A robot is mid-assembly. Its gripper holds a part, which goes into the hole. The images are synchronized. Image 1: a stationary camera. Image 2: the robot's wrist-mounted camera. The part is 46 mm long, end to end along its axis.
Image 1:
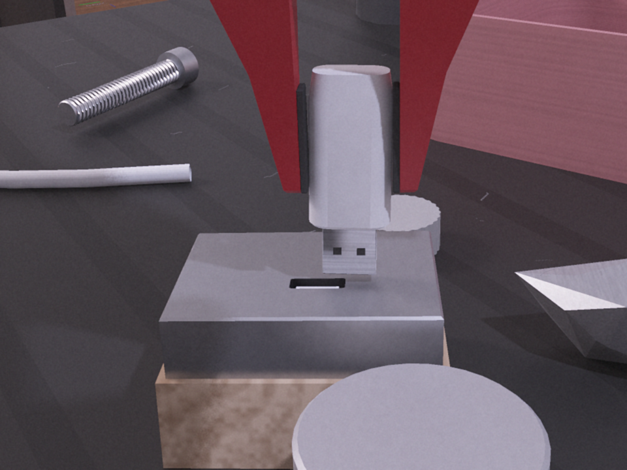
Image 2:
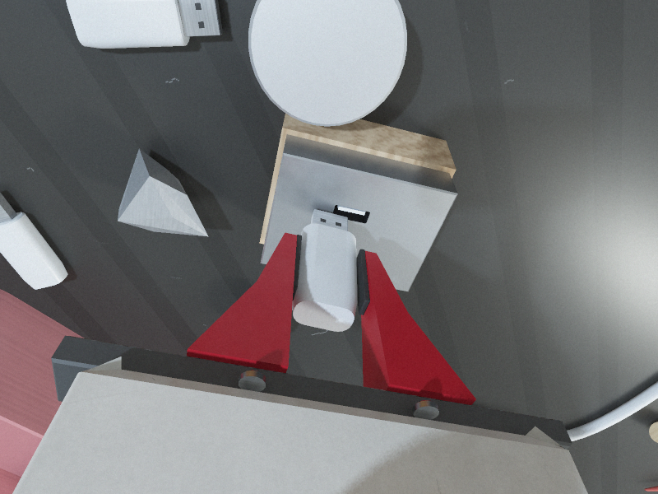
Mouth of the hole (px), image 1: (317, 283)
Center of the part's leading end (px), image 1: (349, 270)
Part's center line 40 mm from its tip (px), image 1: (351, 97)
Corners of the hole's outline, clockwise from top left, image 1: (290, 278), (345, 278), (345, 288), (288, 288)
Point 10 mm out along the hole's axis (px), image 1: (315, 242)
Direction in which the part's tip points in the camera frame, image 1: [0.01, 0.92, 0.39]
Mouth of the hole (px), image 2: (351, 214)
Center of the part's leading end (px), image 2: (329, 218)
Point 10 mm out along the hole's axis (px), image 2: (352, 231)
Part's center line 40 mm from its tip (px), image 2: (324, 300)
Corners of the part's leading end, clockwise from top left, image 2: (314, 208), (348, 217), (344, 227), (311, 218)
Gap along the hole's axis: 2 mm
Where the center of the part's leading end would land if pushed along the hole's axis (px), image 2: (329, 214)
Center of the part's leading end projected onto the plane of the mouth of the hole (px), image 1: (349, 279)
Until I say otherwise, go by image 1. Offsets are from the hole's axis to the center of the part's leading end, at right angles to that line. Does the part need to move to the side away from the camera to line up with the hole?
No
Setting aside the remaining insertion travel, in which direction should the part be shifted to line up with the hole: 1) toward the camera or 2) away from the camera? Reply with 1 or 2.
1
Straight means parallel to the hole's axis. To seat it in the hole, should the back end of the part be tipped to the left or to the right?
left
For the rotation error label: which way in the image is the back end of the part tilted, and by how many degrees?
Right, 2°
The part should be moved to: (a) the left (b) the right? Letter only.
a
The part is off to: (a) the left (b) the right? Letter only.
b
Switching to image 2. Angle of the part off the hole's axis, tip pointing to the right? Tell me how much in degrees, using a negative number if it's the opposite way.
2
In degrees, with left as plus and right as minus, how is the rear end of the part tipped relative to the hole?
+2°
